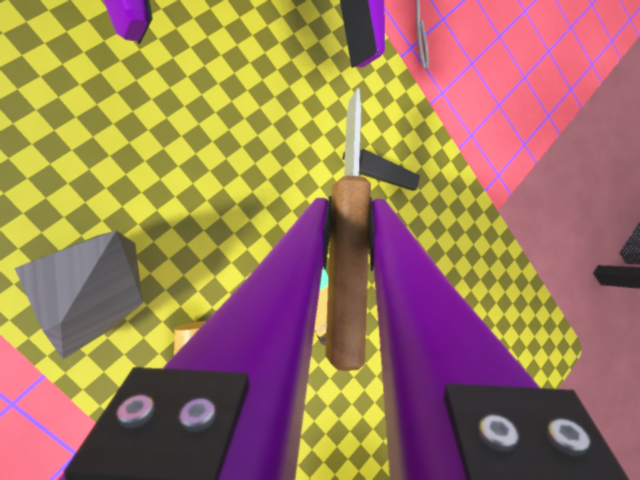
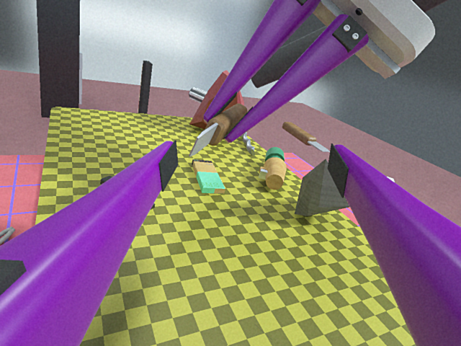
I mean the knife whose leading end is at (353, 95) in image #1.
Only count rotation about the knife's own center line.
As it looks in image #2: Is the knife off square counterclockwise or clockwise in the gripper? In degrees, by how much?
13° counterclockwise
